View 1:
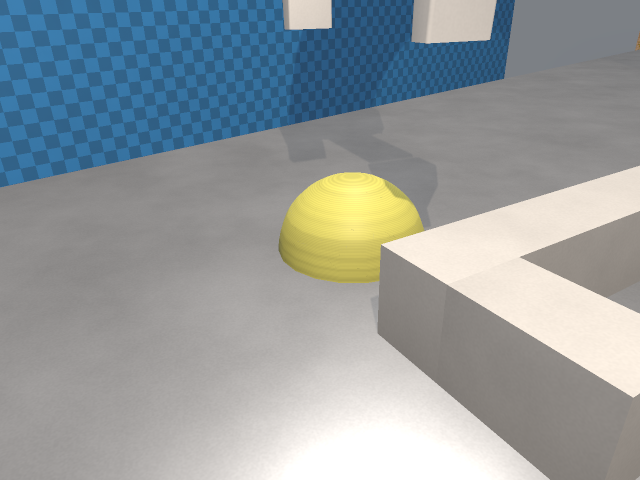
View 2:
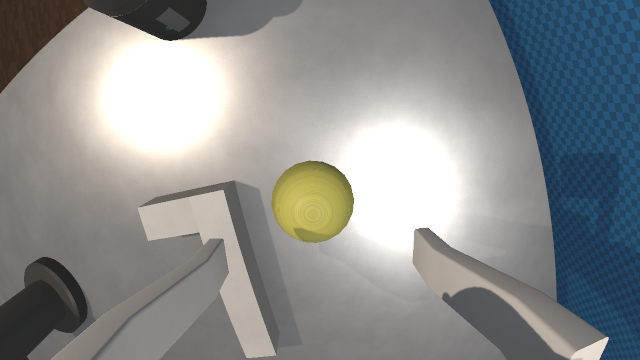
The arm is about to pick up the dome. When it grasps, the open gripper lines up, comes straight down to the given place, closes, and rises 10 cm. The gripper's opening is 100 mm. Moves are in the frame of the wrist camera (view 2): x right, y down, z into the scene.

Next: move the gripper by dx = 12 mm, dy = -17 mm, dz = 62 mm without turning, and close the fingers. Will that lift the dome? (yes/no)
no

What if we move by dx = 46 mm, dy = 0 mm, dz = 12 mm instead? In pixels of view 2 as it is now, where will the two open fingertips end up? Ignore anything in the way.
(313, 253) and (478, 238)

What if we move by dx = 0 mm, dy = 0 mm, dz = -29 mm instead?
(208, 271) and (431, 259)

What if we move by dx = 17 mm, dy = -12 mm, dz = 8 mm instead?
(258, 232) and (437, 221)

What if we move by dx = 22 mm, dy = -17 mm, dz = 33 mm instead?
(275, 218) and (432, 209)

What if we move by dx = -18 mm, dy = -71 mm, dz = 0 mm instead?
(193, 125) and (380, 113)

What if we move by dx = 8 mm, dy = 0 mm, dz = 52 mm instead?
(259, 239) and (403, 231)

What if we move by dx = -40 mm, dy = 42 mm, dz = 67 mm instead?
(205, 286) and (333, 284)

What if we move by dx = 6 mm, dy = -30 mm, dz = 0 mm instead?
(236, 201) and (426, 191)
